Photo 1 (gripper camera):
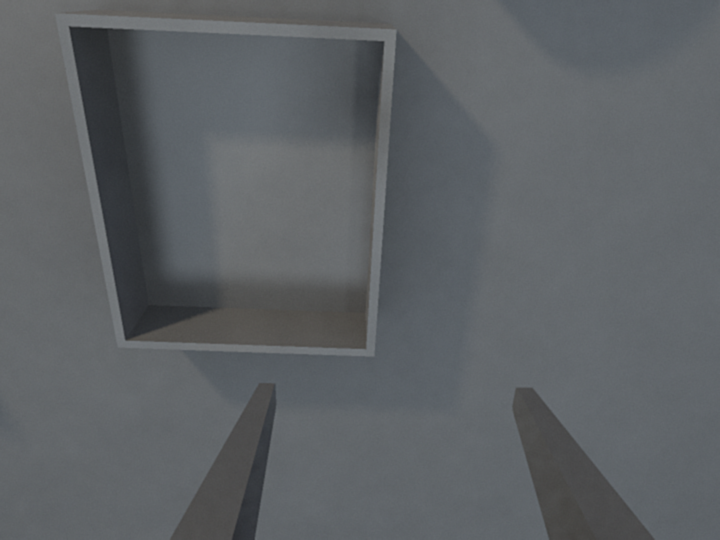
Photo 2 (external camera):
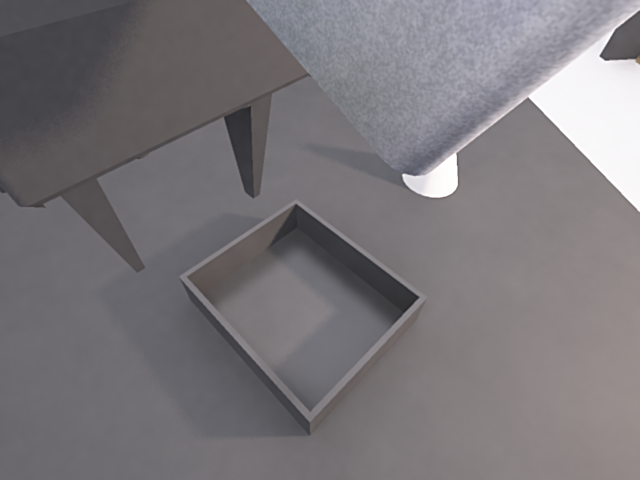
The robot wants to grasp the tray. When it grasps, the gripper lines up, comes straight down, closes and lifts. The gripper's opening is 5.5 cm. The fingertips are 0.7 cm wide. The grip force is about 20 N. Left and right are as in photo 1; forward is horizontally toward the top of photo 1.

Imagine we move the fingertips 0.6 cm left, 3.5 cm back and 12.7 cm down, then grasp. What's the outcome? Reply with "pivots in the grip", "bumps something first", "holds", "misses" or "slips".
holds

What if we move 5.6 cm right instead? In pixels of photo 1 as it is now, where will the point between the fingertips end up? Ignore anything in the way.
(637, 394)
